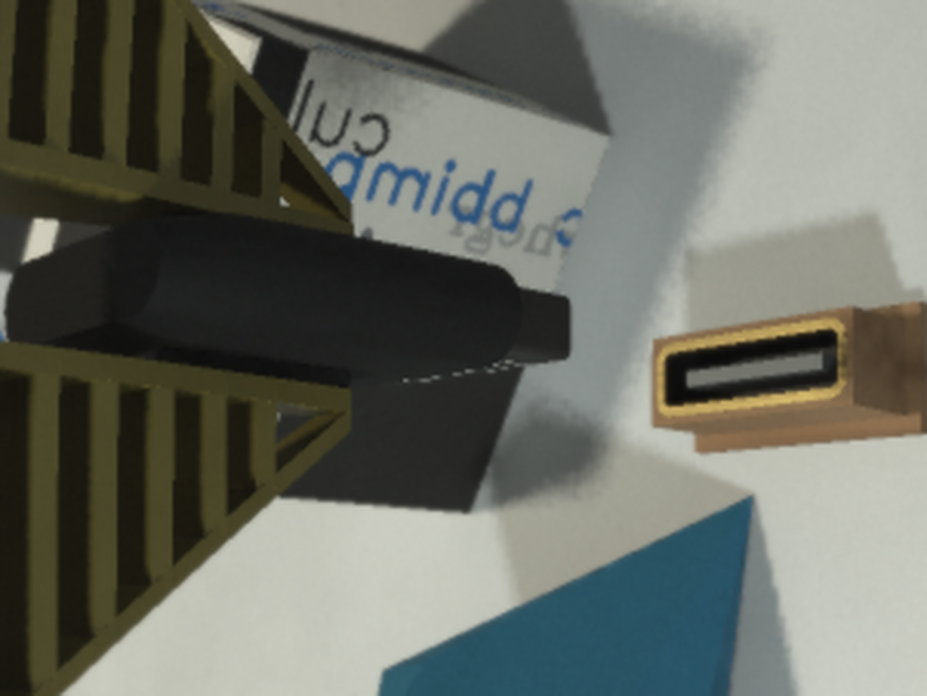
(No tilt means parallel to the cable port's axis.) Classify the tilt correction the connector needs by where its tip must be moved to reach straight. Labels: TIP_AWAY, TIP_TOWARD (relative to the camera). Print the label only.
TIP_TOWARD
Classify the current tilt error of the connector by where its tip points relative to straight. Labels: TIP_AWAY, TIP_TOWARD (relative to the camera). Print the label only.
TIP_AWAY
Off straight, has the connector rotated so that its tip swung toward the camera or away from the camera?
Away from the camera
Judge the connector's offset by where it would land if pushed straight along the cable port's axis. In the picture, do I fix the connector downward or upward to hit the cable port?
Fix it upward in the picture.
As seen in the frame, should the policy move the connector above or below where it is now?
Above
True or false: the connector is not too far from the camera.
True
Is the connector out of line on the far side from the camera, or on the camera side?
On the camera side, 2.8 mm.
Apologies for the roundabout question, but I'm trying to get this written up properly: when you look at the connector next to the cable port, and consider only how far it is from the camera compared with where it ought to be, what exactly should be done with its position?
Move it farther from the camera
